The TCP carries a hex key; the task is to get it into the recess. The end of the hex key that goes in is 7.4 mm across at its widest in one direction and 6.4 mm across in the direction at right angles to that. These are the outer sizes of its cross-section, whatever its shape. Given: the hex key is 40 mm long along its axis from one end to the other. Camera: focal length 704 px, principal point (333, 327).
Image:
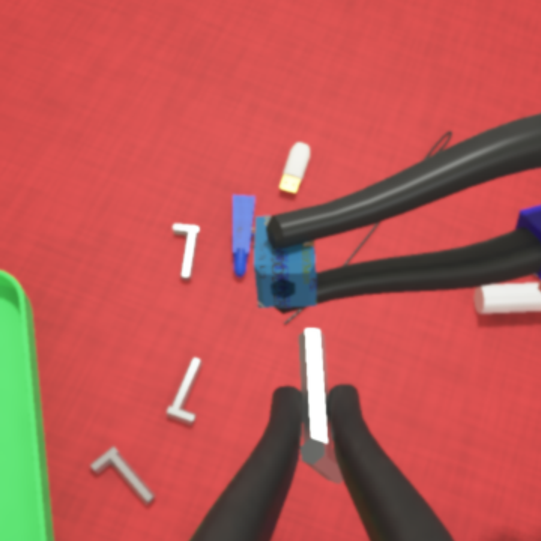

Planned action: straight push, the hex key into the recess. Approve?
Not yet. Tilt the hex key's rear end 12.1 degrees nearer to the camera, pivoting on its tip. Twist it 23.6 degrees clockwise, as seen from its rear end. Shift the hex key 7.6 mm to the left and 10.5 mm nearer to the camera. Then guide it straight in.
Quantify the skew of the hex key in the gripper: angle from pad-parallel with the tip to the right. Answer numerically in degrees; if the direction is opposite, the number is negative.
-1.6
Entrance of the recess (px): (283, 288)
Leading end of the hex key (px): (311, 334)
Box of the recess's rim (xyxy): [270, 278, 295, 298]
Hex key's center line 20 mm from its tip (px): (315, 398)
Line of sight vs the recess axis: 42.2 degrees
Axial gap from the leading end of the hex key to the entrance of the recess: 7.4 mm
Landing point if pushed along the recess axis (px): (310, 315)
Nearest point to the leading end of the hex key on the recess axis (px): (283, 307)
